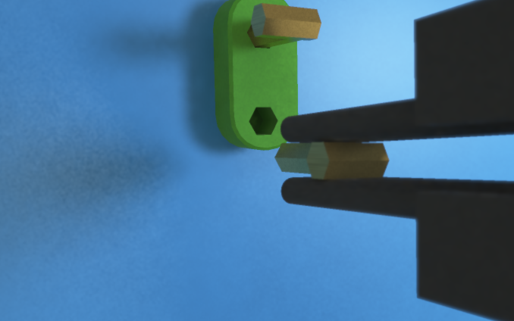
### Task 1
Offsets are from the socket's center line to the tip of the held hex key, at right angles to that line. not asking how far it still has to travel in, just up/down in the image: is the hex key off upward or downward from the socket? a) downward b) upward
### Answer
a
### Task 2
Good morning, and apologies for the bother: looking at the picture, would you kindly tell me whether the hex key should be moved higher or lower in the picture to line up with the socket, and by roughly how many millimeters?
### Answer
Higher, by 10 mm
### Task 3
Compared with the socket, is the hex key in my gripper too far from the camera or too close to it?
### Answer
It's too close to the camera.
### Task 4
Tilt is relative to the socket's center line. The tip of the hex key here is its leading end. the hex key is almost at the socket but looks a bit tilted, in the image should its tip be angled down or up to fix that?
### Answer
its tip should be angled up.
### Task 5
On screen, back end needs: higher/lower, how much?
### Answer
Lower, 3°
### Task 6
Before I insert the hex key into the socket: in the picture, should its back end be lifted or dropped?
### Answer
Dropped
